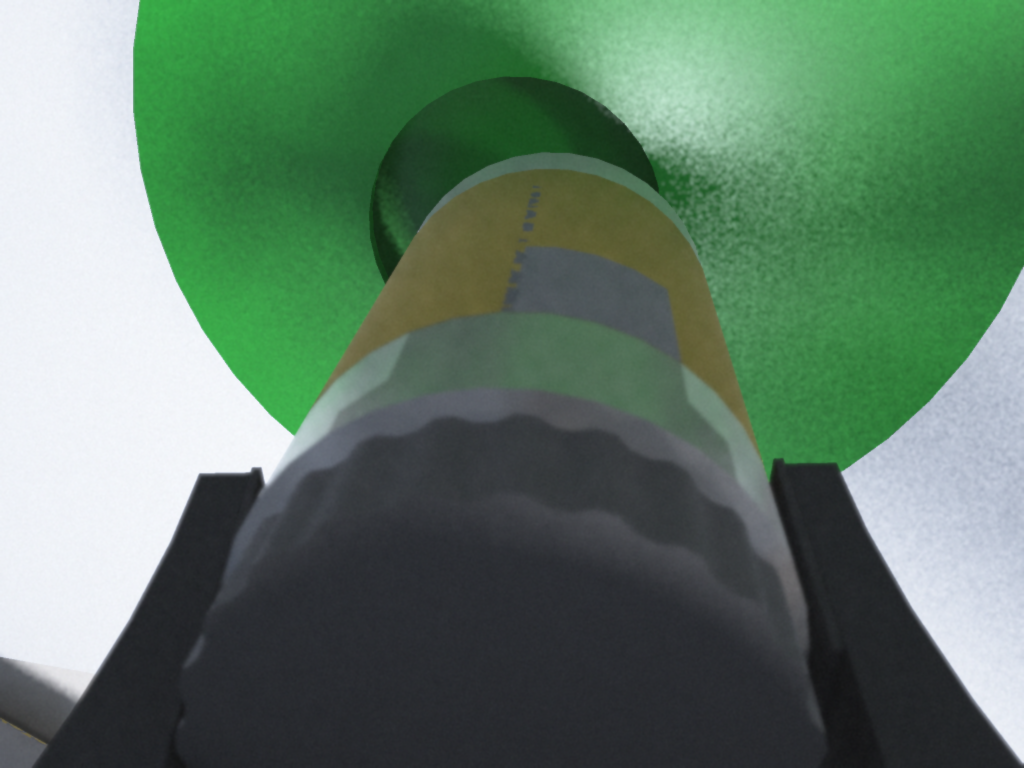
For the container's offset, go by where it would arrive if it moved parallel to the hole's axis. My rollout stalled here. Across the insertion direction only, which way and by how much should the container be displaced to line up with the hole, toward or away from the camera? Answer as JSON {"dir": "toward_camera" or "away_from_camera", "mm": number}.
{"dir": "toward_camera", "mm": 9.0}
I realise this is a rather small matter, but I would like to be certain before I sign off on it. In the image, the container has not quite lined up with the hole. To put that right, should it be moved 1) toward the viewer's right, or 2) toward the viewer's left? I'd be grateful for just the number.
2
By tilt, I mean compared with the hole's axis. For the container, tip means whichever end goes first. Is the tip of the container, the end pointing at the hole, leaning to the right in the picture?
Yes
